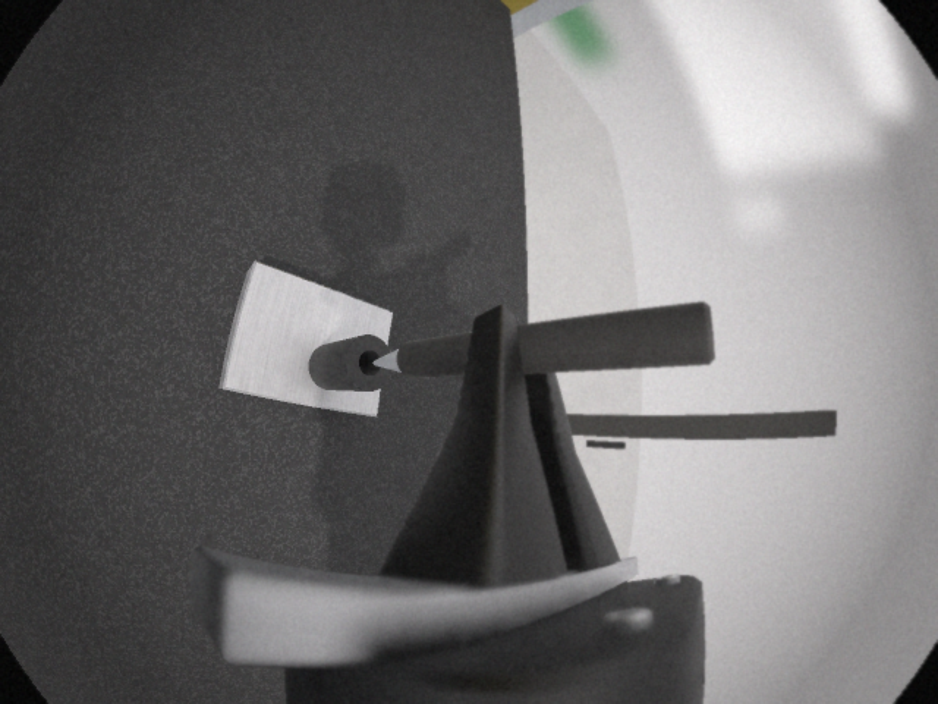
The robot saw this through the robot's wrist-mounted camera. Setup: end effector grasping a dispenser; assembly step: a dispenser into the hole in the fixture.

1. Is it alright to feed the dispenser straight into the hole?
Yes. It's lined up and straight, so guide it straight in.
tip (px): (375, 362)
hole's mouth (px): (370, 362)
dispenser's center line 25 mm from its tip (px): (421, 358)
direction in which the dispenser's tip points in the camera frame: [-0.74, 0.06, 0.67]
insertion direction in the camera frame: [-0.74, 0.06, 0.67]
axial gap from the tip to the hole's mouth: 3.5 mm
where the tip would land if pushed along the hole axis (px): (370, 363)
